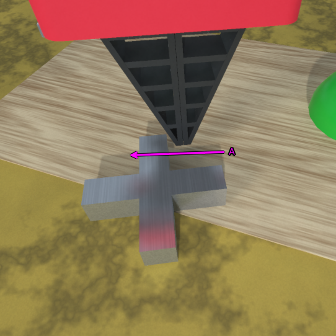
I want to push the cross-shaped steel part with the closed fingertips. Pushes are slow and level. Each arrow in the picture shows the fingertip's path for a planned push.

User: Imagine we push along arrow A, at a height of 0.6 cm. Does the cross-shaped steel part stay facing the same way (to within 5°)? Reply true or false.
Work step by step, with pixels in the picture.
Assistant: The push goes from (223, 151) to (131, 155).
In the picture, it goes mostly left.
The center of mass is at (156, 192).
The push's line passes above the center of mass.
Pushing left, above the center of mass, turns it counterclockwise.
Answer: false
